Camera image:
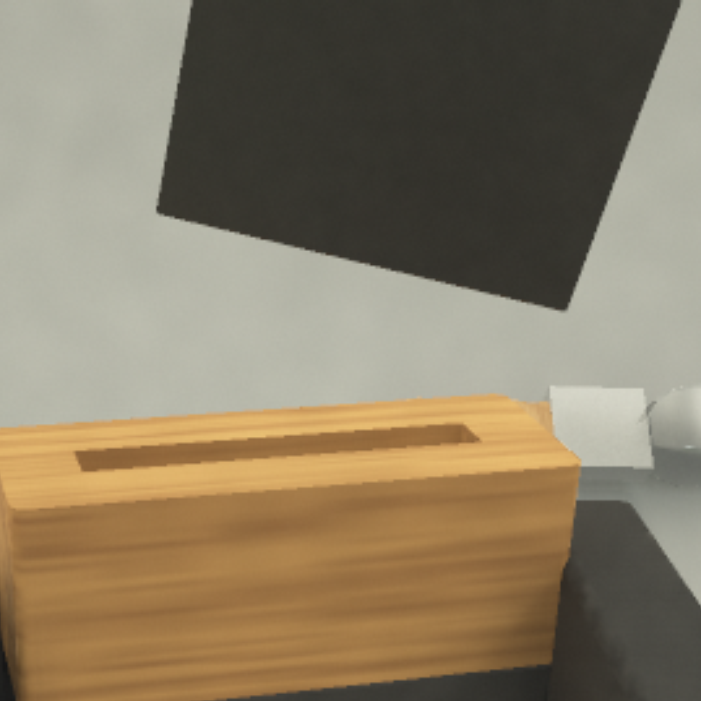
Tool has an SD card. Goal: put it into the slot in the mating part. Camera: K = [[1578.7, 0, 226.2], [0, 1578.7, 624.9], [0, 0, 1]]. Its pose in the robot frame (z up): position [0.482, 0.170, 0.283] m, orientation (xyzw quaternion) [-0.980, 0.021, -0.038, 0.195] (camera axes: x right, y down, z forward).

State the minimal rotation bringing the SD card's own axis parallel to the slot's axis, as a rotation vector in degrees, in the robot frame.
[-14, -7, 6]
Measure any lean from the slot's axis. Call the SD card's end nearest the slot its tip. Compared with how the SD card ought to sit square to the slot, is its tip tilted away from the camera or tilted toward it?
Away from the camera
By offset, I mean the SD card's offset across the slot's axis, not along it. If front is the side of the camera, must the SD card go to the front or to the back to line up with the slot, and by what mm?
To the back, 1.6 mm.
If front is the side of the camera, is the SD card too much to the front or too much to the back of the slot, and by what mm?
Too much to the front, 1.6 mm.
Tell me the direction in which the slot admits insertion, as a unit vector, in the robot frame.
[0.00, -0.64, -0.77]
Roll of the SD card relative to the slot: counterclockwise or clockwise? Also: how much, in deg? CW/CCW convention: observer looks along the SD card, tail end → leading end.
Clockwise, 20 degrees
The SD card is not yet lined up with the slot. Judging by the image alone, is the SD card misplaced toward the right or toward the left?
Toward the right
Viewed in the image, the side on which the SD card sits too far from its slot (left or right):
Right
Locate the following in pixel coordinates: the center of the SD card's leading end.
(362, 256)
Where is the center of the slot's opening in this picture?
(280, 446)
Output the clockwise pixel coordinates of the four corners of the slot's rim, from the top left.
(73, 451), (462, 422), (482, 441), (82, 472)
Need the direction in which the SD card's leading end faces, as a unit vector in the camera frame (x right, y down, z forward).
[-0.18, 0.74, 0.65]
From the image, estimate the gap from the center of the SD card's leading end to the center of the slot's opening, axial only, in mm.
12.4 mm
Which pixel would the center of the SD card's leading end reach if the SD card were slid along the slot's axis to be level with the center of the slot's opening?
(351, 458)
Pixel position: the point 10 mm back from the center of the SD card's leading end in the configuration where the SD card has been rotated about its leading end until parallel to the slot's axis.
(372, 73)
